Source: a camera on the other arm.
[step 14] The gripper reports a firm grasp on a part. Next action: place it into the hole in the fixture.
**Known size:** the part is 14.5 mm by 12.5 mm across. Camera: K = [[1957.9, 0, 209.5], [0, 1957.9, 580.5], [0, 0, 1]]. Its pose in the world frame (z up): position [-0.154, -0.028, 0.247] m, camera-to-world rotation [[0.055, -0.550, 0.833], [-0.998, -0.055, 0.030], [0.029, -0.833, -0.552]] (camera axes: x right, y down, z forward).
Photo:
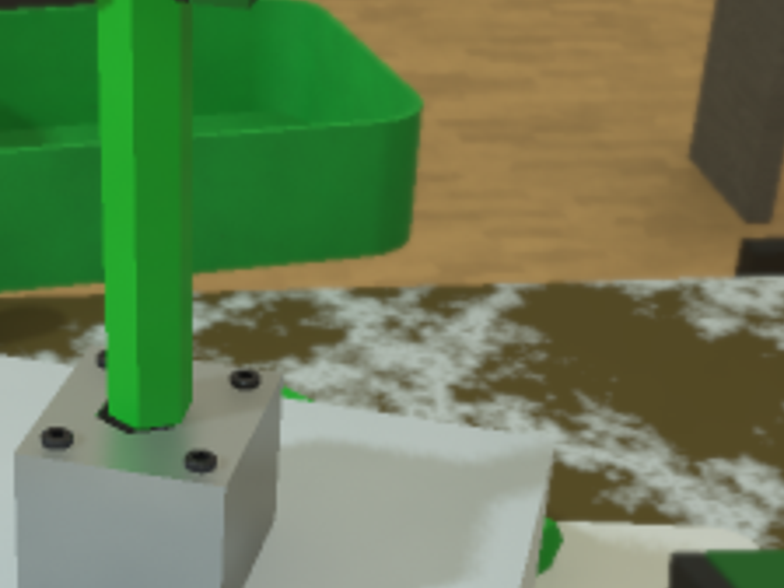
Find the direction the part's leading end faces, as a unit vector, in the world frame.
[0.03, -0.02, -1.00]
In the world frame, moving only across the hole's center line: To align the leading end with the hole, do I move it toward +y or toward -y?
+y
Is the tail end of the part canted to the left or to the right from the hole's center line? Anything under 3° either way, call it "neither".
neither
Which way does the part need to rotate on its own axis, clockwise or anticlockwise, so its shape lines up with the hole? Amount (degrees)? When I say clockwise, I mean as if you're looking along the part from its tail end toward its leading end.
clockwise, 1°
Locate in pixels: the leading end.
(150, 408)
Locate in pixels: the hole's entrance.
(140, 411)
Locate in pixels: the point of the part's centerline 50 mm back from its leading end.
(146, 123)
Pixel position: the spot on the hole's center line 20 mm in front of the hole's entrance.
(141, 302)
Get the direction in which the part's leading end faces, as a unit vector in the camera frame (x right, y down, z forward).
[-0.01, 0.82, 0.57]
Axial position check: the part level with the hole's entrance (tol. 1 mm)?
yes
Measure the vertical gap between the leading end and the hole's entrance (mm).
0.4 mm
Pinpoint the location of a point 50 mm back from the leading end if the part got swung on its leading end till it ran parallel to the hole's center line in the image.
(154, 120)
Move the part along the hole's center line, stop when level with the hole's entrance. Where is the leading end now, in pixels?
(150, 410)
